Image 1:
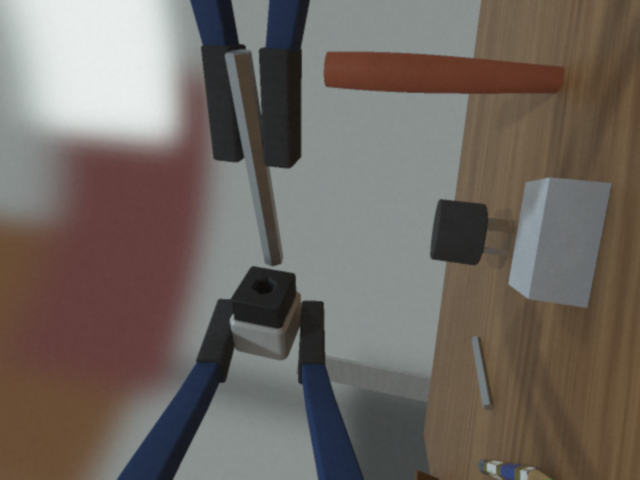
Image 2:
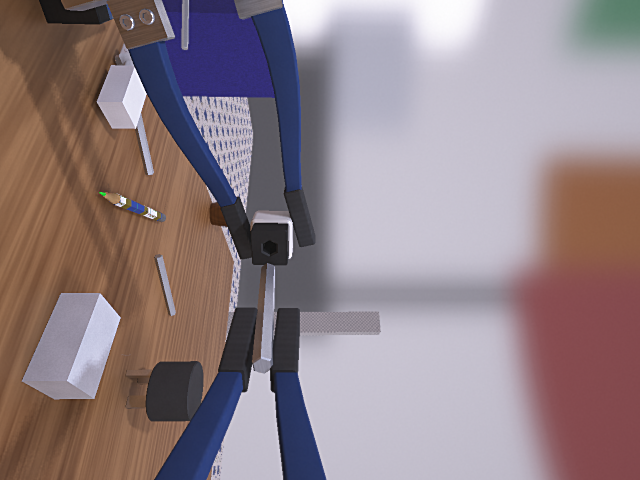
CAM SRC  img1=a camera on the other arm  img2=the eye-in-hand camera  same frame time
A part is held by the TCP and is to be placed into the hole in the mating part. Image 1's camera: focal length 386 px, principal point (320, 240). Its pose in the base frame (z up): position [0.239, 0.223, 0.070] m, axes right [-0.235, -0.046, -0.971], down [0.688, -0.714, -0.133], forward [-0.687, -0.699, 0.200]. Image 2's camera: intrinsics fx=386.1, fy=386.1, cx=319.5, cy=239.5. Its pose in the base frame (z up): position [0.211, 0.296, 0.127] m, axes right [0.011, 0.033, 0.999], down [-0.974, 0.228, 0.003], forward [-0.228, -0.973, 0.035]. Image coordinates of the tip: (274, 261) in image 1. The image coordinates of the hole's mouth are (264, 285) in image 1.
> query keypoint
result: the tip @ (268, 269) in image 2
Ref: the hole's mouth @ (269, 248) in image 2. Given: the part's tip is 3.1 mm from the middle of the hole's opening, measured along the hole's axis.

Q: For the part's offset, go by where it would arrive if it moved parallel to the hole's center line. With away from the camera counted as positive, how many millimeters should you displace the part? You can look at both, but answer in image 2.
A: -8.9 mm

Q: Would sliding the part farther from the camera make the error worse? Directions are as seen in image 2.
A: Yes

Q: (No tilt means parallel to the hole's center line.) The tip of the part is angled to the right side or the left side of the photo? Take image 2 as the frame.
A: It is angled to the left side.

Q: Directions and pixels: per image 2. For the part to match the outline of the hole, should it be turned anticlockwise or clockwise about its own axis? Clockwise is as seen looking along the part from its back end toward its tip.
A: Clockwise

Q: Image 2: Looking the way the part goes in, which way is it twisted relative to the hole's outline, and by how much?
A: Counterclockwise, 7°

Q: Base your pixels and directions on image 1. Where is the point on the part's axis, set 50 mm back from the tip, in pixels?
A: (248, 113)

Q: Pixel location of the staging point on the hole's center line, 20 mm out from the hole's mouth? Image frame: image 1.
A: (258, 235)

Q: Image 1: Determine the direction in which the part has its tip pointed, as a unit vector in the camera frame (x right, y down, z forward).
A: [0.07, 0.82, 0.57]

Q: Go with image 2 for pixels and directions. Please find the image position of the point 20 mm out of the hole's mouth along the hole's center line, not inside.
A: (264, 267)

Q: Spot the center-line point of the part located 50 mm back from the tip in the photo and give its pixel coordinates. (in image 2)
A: (264, 335)

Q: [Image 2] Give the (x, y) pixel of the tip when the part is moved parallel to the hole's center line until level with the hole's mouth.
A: (269, 266)

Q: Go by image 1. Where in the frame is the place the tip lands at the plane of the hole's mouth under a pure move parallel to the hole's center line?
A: (275, 268)

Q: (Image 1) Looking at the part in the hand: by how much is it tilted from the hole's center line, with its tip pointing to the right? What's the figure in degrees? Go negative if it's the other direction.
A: 4

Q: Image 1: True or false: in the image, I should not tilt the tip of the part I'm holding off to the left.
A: False

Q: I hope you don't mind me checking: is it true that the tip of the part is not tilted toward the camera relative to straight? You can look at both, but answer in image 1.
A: No

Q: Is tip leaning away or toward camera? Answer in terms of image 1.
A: toward
